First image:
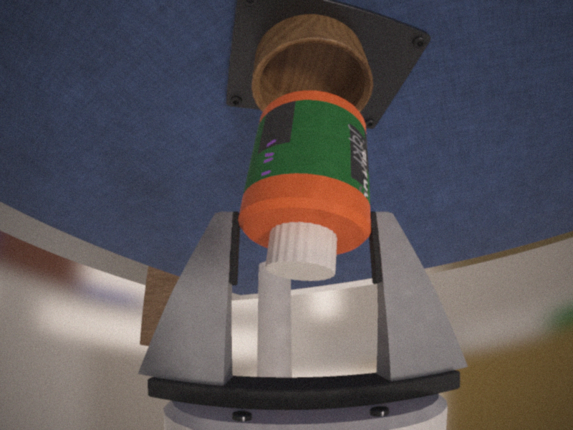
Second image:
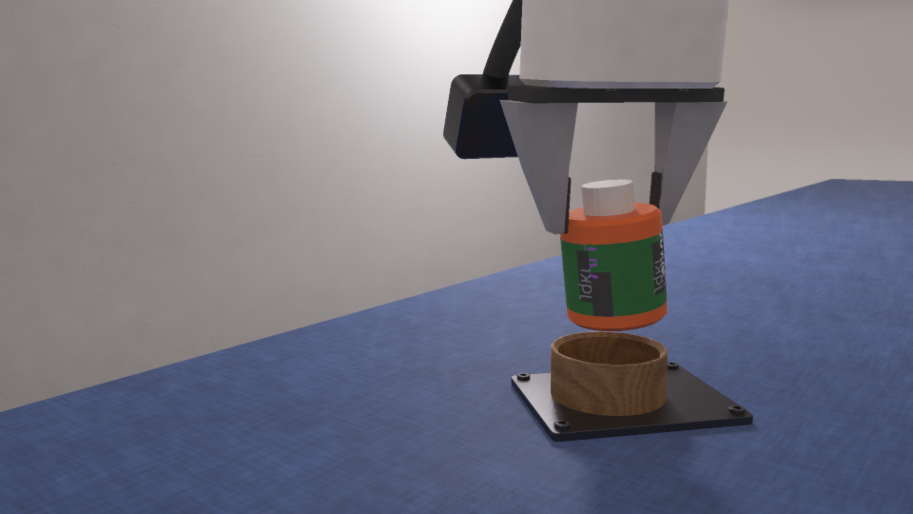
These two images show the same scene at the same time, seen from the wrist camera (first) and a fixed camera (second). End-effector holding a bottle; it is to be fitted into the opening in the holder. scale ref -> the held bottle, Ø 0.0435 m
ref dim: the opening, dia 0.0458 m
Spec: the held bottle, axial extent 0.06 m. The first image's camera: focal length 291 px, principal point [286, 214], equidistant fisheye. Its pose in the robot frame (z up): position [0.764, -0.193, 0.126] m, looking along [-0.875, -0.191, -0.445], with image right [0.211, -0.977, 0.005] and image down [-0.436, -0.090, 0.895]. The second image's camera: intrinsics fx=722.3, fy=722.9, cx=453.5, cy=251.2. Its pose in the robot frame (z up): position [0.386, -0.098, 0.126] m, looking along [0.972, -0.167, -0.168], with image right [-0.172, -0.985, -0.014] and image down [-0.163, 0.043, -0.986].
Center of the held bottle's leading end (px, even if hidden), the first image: [312, 128]
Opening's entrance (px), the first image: [313, 90]
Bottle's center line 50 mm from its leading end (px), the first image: [302, 243]
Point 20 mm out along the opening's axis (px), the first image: [316, 122]
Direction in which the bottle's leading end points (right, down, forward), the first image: [0.11, -0.89, 0.44]
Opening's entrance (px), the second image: [608, 347]
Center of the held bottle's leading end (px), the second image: [617, 316]
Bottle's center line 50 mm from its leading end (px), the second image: [608, 205]
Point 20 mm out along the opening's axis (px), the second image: [609, 304]
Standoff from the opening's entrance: 16.2 mm
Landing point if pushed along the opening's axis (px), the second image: [616, 351]
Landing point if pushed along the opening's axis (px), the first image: [310, 102]
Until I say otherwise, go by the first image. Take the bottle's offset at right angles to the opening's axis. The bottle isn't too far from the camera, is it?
Yes, it is.
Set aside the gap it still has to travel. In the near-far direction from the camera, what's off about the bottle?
It's too far from the camera.
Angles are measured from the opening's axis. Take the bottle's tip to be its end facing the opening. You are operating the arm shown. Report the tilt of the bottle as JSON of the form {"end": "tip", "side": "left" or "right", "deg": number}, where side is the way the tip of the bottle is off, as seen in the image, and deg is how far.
{"end": "tip", "side": "right", "deg": 6}
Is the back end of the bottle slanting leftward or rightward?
It slants leftward.
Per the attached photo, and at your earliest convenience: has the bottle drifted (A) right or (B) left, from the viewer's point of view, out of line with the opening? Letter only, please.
B
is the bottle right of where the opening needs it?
no
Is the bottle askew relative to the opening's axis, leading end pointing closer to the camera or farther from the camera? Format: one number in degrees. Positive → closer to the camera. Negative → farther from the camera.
-1
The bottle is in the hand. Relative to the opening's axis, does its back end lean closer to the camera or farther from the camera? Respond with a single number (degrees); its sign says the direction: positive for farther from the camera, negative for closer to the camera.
-1
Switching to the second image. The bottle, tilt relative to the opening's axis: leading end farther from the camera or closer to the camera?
Farther
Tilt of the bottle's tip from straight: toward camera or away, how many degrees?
Away, 4°
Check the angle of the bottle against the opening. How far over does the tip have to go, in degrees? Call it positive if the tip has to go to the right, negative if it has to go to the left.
-5°
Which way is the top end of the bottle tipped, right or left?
It's tipped left.
